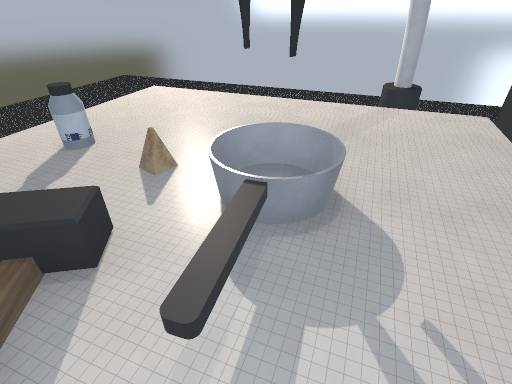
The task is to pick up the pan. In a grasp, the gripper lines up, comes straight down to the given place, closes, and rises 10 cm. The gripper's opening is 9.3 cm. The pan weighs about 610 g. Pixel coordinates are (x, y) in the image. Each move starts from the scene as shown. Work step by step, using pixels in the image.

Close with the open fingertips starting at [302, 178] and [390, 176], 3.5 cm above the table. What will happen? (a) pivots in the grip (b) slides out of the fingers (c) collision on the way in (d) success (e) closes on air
Way in: clear.
The fingers overlap it by 2.3 cm from their tips.
Width at the pads: 1.1 cm
Once gripped, the pads press on it about 30° from head-on.
Weight: about 610 g
Center of mass: [273, 177], 7.1 cm horizontally from the middle of where it's gripped
That's more twist than the pads can resist.
Answer: a

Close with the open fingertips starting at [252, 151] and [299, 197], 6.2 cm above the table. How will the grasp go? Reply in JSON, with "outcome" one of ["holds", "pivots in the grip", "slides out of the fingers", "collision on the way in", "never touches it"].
Way in: clear.
Between the pads: nothing. They close 0.4 cm short of it.
Answer: {"outcome": "never touches it"}
